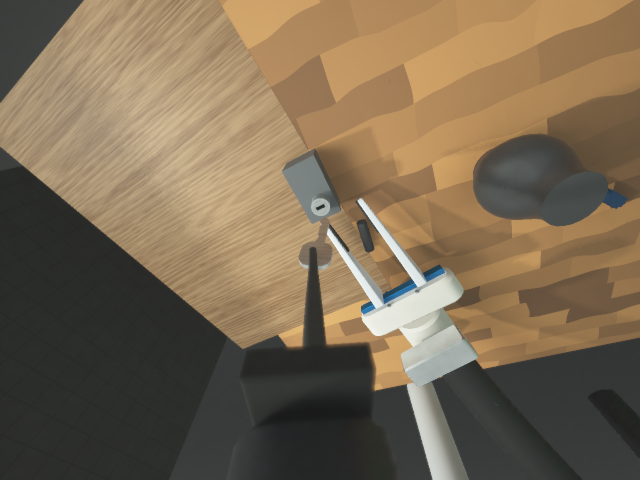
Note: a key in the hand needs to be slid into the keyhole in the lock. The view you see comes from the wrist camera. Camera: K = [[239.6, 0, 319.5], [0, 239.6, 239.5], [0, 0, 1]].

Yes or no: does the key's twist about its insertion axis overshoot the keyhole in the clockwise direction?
Yes
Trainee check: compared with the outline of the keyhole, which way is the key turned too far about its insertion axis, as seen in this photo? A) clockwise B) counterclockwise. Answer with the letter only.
A
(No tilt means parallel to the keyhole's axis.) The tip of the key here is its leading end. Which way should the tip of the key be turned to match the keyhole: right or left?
Left
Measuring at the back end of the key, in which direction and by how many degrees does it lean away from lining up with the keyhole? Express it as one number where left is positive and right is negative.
+9°
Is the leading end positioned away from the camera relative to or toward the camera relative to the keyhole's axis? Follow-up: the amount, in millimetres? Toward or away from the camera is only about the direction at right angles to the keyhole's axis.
0 mm
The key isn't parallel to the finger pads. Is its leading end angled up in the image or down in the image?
Up
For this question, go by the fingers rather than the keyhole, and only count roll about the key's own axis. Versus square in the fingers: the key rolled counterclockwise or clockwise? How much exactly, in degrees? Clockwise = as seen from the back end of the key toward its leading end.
Unclear from this view: somewhere between 14° clockwise and 15° counterclockwise. I'd look again from closer, or from another side.
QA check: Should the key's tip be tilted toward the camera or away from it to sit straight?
The tip should be tilted 14° away from the camera.
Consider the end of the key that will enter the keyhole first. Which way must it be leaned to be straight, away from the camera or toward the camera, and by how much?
Away from the camera, 14°
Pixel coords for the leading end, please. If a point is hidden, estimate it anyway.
(325, 218)
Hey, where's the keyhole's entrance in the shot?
(320, 207)
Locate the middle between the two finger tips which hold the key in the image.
(313, 261)
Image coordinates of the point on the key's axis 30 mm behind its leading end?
(318, 244)
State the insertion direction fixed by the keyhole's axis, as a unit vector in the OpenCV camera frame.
[0.02, -0.51, 0.86]
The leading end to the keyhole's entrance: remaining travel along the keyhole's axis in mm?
25 mm
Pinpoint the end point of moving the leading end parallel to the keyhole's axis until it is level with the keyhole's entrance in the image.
(325, 207)
